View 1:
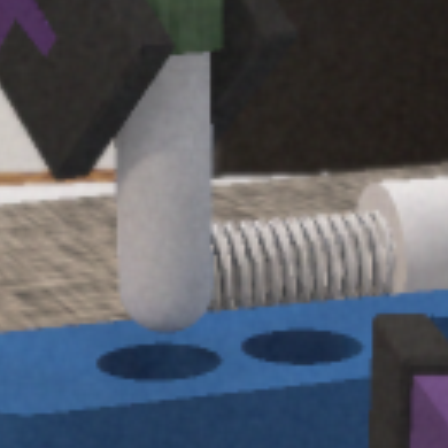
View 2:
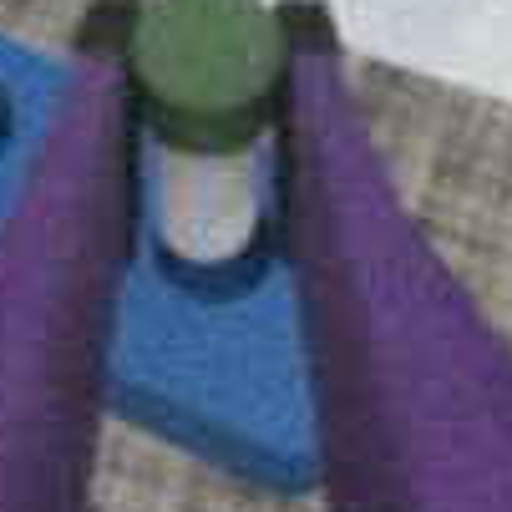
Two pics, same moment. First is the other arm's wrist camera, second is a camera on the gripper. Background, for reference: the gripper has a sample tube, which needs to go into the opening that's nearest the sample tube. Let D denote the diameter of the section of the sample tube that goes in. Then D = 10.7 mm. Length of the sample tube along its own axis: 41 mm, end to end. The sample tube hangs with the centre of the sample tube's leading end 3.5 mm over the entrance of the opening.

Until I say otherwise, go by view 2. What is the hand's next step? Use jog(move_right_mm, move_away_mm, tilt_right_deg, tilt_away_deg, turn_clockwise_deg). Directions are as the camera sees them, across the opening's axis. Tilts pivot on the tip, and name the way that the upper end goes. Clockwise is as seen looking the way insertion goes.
jog(1.2, -0.1, 0, 0, 0)
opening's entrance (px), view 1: (159, 361)
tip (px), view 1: (167, 330)
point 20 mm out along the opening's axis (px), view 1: (154, 188)
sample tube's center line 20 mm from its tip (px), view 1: (163, 156)
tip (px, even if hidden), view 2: (205, 230)
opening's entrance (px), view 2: (216, 243)
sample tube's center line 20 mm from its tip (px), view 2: (206, 151)
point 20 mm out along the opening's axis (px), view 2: (218, 167)
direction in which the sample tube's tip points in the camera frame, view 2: [-0.01, 0.53, 0.85]
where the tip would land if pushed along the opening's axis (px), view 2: (205, 242)
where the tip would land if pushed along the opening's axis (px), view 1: (167, 359)
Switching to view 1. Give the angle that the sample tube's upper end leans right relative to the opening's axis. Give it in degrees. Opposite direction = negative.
0.0
